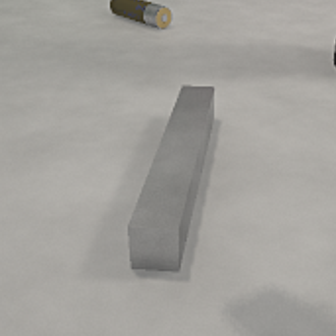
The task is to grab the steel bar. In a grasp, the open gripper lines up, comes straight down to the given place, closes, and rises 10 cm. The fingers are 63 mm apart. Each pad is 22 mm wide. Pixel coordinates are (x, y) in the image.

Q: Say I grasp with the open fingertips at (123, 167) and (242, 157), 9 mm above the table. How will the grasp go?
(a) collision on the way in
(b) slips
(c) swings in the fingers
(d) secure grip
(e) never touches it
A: d
